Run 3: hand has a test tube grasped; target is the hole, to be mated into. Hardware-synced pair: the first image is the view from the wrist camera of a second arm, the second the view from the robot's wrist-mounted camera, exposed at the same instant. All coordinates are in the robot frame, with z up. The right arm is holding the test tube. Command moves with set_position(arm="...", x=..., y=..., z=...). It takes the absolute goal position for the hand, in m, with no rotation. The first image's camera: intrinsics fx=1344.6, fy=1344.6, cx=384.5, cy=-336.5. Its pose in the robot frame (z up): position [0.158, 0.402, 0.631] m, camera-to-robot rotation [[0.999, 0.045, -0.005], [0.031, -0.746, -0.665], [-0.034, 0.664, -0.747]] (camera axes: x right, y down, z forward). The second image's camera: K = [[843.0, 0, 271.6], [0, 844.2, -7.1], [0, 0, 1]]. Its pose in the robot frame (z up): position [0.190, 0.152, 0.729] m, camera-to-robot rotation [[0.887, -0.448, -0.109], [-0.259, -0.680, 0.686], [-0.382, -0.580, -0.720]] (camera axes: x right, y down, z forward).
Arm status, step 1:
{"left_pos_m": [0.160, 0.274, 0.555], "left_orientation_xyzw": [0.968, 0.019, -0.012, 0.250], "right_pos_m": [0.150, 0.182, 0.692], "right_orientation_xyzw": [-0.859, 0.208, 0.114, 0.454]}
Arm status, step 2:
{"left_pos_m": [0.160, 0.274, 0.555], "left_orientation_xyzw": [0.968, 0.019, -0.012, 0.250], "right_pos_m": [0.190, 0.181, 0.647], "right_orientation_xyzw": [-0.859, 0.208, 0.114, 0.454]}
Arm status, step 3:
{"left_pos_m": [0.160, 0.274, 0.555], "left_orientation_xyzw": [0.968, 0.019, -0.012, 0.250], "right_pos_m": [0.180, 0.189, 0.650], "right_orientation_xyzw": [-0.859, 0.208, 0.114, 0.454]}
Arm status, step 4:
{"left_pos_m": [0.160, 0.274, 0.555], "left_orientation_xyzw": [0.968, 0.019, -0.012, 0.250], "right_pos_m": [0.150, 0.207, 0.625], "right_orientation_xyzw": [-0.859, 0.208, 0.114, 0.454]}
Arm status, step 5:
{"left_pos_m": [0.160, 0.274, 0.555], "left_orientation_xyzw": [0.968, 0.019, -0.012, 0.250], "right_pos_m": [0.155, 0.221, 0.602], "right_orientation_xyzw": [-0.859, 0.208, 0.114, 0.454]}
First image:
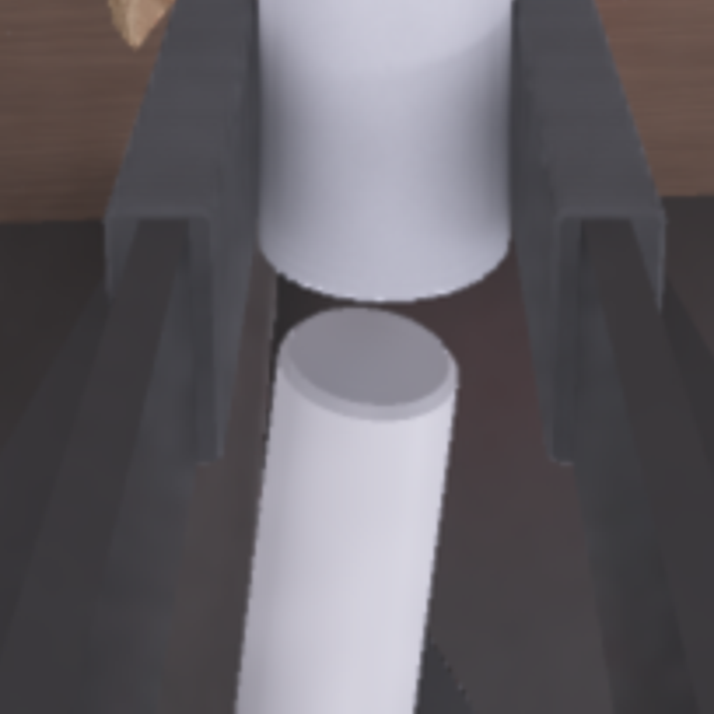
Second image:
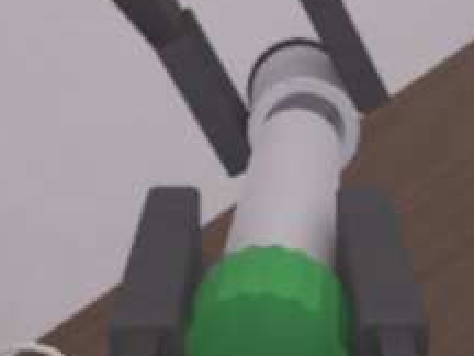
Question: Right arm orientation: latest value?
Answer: [-0.859, 0.208, 0.114, 0.454]

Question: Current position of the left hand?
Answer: [0.160, 0.274, 0.555]

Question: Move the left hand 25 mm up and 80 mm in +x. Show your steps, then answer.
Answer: Now at [0.160, 0.274, 0.555]
Move by [0.080, 0.000, 0.025]
x: 0.160 + 0.080 = 0.240
y: 0.274 + 0.000 = 0.274
z: 0.555 + 0.025 = 0.580
=> set_position(arm="left", x=0.240, y=0.274, z=0.580)
